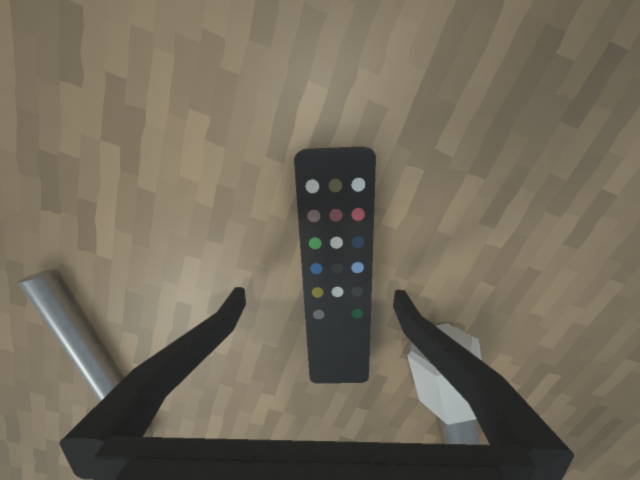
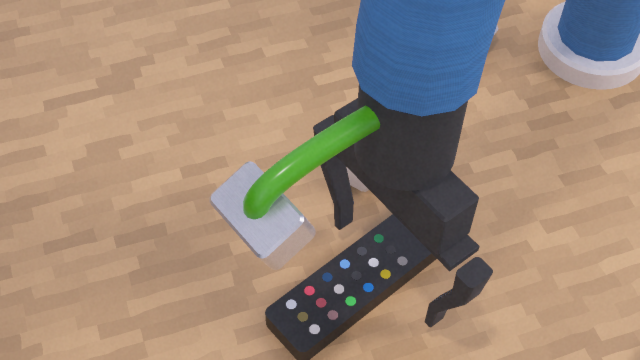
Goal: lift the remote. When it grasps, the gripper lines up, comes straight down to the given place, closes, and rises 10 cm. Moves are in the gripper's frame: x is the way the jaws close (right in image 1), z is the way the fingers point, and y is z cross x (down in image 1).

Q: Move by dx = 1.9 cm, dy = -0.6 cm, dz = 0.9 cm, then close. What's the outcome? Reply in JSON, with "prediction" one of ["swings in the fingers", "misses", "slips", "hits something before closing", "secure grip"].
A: {"prediction": "secure grip"}
